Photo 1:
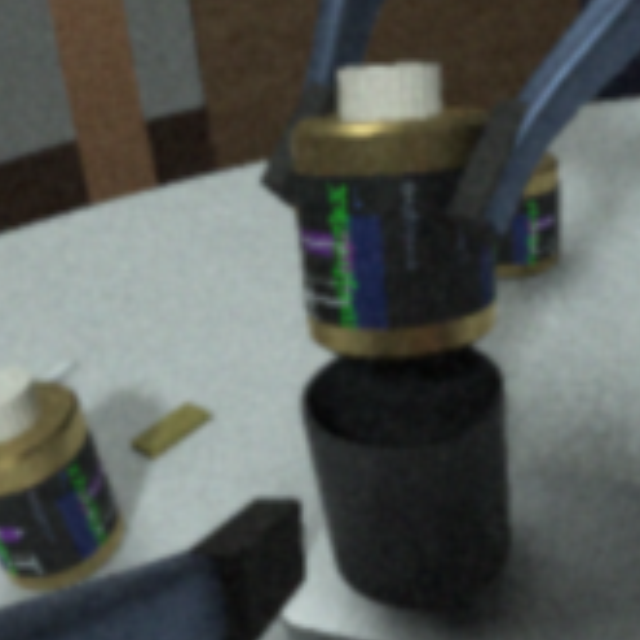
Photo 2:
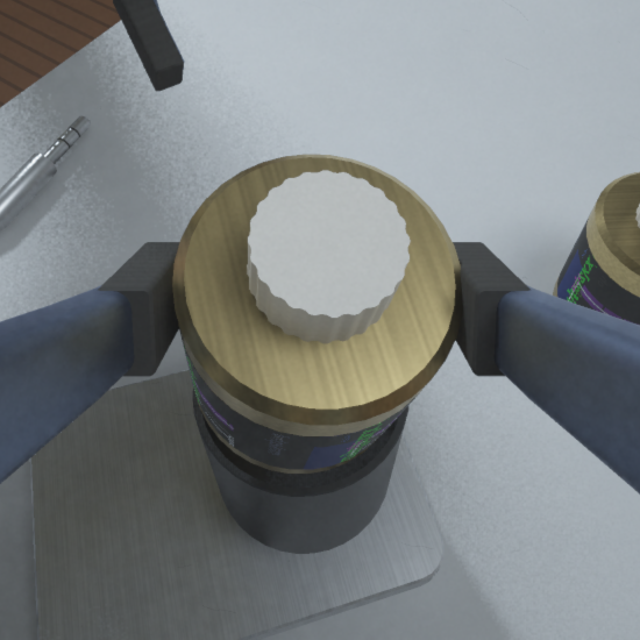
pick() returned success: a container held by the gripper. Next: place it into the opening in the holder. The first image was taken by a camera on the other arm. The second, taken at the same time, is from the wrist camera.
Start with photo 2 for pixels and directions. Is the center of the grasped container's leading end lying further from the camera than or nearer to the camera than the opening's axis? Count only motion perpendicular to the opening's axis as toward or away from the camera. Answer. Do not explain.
nearer

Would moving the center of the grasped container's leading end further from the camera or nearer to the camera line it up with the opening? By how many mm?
3 mm further

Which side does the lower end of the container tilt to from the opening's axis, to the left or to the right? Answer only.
left

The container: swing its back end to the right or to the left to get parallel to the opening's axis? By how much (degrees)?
4.7 degrees left

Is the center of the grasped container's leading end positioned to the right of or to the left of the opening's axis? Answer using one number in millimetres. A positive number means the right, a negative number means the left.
-1

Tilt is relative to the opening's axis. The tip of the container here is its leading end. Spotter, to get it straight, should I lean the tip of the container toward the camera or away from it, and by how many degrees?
Toward the camera, 10.3°

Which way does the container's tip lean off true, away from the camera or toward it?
Away
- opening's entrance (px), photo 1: (401, 387)
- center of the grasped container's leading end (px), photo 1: (402, 330)
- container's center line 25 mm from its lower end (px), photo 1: (397, 234)
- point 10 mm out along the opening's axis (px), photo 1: (397, 355)
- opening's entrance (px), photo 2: (301, 384)
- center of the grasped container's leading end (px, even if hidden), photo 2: (298, 365)
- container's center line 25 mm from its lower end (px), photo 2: (306, 330)
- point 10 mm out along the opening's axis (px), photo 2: (300, 366)
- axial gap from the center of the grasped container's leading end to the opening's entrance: 16 mm
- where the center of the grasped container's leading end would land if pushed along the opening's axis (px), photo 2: (299, 394)
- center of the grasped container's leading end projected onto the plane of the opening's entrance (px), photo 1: (408, 383)

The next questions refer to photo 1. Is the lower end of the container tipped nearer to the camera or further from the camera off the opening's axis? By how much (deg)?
11.0 degrees nearer

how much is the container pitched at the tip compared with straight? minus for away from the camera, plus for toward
+11.0°
